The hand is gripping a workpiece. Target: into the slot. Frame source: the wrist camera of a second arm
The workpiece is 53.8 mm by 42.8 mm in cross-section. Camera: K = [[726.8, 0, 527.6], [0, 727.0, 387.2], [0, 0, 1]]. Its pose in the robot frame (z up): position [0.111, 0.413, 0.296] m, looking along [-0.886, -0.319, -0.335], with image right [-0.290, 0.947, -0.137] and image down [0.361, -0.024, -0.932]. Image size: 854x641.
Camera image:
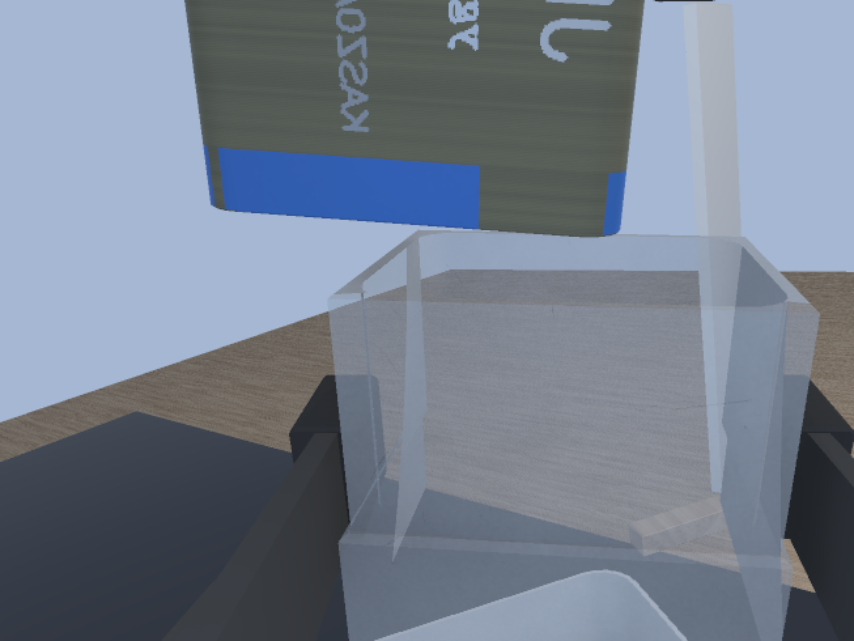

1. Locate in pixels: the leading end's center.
(439,194)

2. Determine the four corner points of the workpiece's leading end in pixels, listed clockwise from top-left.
(194,209), (315,163), (615,184), (621,240)

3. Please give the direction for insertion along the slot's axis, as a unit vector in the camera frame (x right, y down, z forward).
[0.00, 0.93, 0.38]

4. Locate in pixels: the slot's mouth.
(573,262)

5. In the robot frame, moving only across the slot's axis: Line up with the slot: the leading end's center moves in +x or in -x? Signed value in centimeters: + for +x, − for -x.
-0.36

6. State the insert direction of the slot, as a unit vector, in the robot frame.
[0.00, -0.15, -0.99]

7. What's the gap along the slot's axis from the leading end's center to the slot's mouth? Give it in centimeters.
0.96 cm

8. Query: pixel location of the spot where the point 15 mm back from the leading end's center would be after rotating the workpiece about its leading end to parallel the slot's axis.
(434,87)

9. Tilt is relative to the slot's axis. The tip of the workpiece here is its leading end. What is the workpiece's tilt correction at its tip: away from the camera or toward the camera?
The tip needs 2.7° toward the camera.

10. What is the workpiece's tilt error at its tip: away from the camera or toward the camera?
The tip is off by 2.7° away from the camera.

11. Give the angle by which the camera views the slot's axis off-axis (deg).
77.6 degrees

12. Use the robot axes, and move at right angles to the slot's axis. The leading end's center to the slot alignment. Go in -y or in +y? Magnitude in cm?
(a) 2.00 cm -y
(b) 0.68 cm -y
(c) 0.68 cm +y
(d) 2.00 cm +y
d

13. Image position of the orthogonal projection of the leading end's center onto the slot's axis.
(575,197)

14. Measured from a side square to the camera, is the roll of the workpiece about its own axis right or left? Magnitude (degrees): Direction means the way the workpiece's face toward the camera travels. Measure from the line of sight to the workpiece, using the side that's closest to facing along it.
Left, 11.7 degrees

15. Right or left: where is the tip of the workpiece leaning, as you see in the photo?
left

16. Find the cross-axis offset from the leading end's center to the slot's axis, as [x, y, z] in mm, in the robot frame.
[-3.6, 20.0, -3.0]

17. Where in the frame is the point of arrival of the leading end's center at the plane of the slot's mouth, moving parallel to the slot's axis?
(441,258)

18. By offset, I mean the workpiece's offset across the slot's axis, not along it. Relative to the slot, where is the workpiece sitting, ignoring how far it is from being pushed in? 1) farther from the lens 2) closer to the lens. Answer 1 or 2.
1

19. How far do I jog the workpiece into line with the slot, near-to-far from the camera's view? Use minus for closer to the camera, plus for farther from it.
-3.0 mm
